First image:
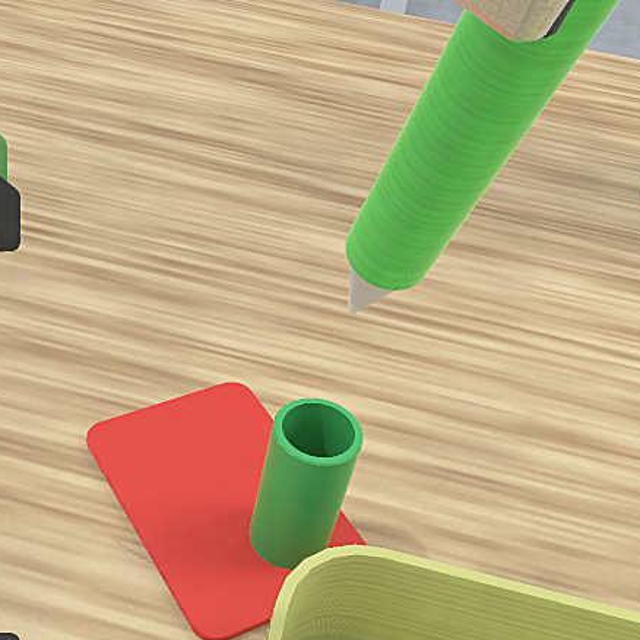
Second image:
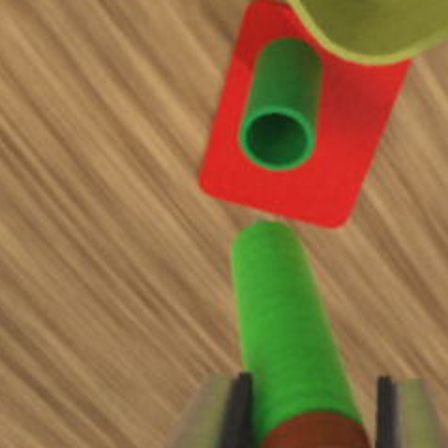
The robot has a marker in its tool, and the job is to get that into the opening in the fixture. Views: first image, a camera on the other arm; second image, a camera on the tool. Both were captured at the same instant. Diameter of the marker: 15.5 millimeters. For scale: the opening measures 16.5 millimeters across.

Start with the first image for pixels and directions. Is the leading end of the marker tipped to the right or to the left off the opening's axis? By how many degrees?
9 deg left

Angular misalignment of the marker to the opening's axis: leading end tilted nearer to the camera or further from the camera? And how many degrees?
18 deg further
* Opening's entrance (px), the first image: [318, 429]
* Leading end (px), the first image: [352, 311]
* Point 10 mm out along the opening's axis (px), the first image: [327, 398]
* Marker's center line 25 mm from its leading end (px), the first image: [395, 240]
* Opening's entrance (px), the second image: [276, 139]
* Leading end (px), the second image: [259, 219]
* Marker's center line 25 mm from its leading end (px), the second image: [268, 262]
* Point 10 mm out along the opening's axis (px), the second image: [272, 160]
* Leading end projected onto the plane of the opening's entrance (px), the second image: [273, 140]
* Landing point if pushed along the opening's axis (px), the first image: [319, 427]

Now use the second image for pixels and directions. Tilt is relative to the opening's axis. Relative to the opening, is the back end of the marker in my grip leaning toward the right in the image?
Yes

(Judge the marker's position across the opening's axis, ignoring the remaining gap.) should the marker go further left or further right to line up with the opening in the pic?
further right
